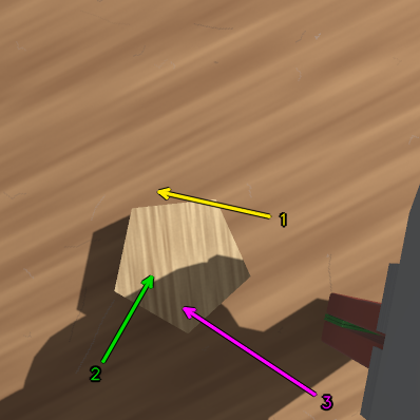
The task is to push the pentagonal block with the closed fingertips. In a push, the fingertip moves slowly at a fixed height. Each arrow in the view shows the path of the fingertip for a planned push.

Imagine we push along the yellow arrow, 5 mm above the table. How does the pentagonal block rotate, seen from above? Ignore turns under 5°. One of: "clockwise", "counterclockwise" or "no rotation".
counterclockwise
